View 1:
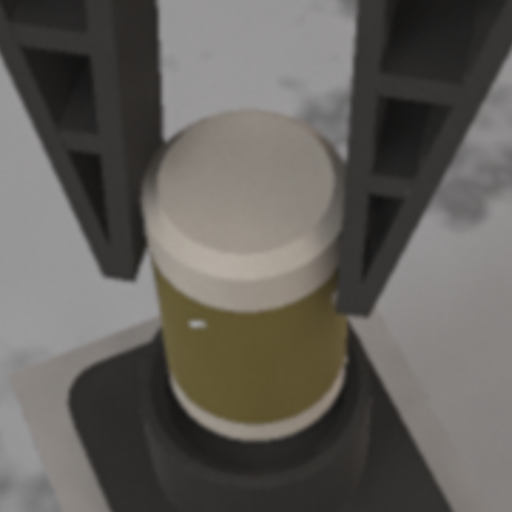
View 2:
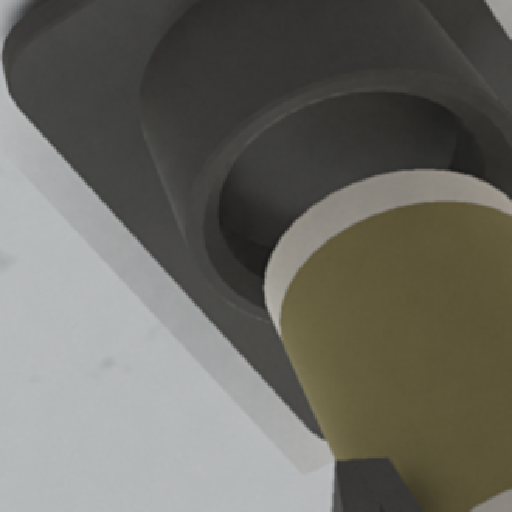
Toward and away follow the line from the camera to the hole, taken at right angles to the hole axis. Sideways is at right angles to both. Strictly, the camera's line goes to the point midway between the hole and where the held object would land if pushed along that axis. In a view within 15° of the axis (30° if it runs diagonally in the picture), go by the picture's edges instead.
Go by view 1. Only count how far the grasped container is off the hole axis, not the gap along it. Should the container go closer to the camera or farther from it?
Farther
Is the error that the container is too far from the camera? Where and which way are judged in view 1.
No
